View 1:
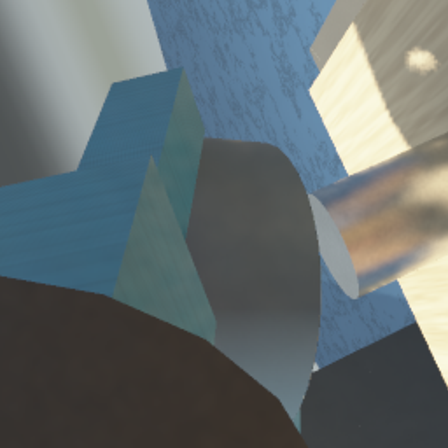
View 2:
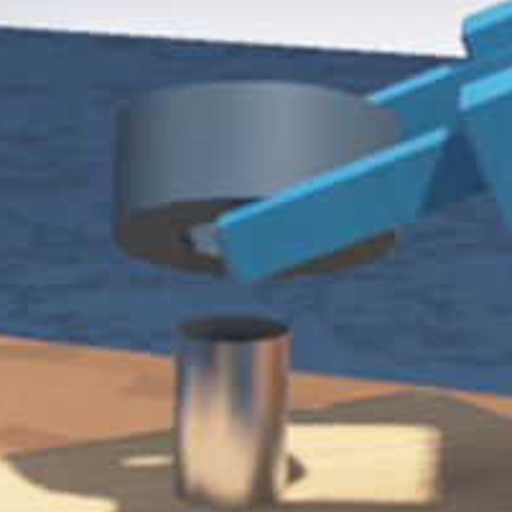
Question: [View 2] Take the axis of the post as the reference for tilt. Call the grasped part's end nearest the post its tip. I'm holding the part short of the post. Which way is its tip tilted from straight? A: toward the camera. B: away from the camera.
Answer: A

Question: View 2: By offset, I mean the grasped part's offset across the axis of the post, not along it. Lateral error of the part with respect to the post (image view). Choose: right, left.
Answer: Right

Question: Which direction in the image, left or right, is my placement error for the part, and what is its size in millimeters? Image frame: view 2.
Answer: Right, 3.3 mm

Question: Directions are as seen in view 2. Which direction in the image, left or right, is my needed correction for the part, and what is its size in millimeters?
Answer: Left, 3.3 mm
